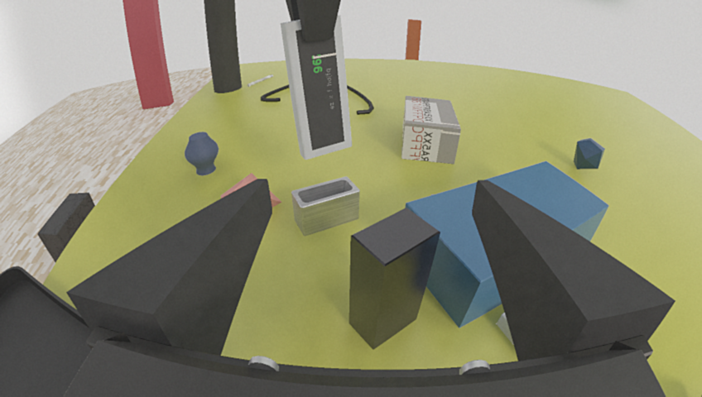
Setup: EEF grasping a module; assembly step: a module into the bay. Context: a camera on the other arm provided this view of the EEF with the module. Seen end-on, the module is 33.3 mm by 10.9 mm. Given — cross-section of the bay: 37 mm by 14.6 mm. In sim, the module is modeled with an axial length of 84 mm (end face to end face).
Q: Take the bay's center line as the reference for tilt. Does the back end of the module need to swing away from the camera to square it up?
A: No

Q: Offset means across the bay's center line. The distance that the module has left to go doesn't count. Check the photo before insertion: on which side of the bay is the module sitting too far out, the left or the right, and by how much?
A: The right, 1 mm

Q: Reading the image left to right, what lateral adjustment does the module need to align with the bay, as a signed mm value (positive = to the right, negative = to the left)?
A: -1 mm

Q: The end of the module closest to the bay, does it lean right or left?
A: It leans right.

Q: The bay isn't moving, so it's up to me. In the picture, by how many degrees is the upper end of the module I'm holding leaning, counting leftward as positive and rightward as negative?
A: 5°

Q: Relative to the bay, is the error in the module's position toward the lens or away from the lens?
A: Away from the lens
